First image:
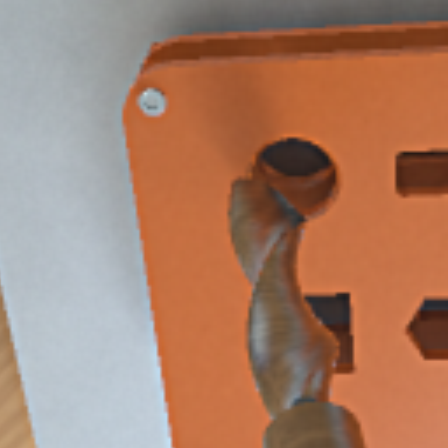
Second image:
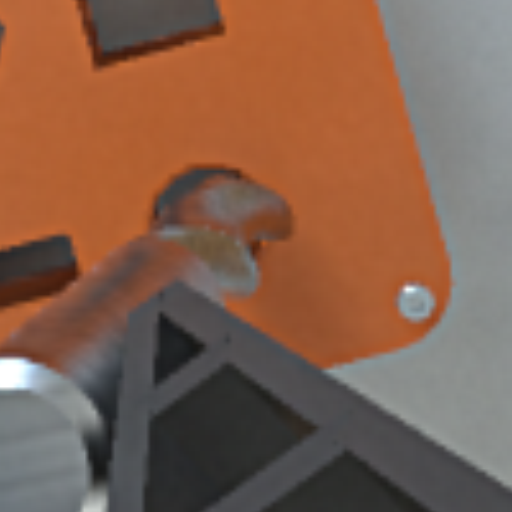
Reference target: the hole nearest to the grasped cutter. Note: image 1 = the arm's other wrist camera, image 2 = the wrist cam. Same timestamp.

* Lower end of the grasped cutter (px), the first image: (262,199)
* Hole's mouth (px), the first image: (293,180)
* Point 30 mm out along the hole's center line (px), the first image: (286,264)
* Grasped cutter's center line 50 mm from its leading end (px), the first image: (303,395)
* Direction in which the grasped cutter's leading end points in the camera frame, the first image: [-0.17, -0.55, 0.82]
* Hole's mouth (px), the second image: (210,227)
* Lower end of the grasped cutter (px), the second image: (247,208)
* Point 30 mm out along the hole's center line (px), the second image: (215,296)
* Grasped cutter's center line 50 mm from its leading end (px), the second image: (171,291)
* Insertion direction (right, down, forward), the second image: [0.06, -0.03, 1.00]
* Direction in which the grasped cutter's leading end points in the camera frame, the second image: [0.24, 0.05, 0.97]
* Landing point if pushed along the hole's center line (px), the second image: (246,202)
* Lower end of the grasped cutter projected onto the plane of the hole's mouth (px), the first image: (264,191)
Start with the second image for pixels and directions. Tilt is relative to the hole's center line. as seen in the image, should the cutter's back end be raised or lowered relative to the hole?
it should be lowered.
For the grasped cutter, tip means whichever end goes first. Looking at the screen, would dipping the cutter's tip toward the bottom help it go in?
No
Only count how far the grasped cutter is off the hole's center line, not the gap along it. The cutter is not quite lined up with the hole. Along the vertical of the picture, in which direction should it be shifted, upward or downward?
Downward
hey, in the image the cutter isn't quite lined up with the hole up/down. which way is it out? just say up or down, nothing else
up
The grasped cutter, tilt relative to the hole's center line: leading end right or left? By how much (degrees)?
Right, 10°
